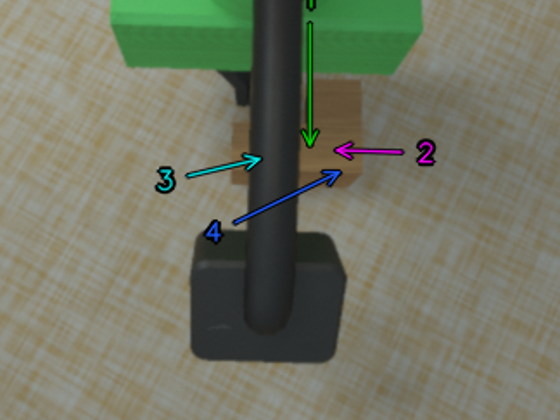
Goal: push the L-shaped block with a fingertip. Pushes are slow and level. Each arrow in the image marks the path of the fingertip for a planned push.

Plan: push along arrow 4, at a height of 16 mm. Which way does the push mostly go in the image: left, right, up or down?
right

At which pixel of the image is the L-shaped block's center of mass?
(303, 144)

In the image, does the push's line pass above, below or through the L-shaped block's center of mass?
Below it

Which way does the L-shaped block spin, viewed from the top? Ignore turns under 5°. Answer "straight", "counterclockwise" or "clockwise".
counterclockwise
